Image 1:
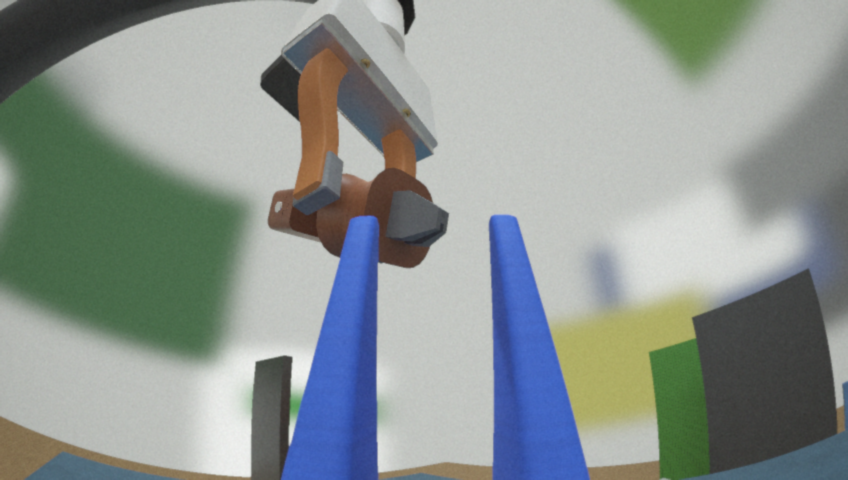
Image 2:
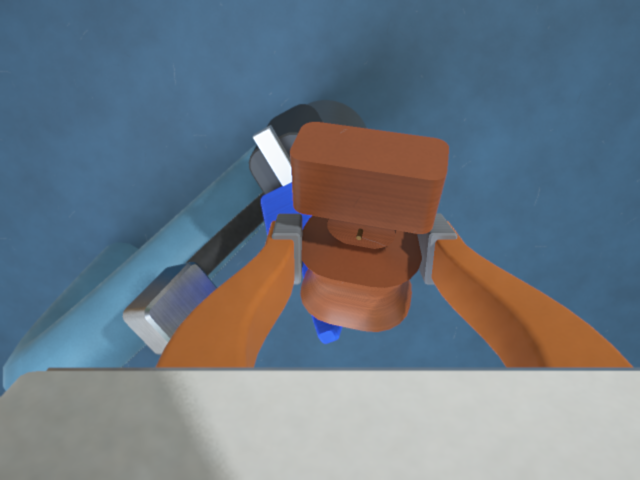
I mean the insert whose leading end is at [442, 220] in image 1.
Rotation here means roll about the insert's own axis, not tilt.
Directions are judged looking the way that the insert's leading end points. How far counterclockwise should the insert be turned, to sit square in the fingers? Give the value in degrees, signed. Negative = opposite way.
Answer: 14.0
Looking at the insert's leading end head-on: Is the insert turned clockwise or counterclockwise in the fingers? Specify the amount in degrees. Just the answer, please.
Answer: Counterclockwise, 14.0 deg
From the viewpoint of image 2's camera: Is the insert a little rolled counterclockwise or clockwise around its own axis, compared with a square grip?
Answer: Clockwise
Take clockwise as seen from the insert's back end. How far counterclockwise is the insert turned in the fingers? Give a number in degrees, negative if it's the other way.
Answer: -14.0
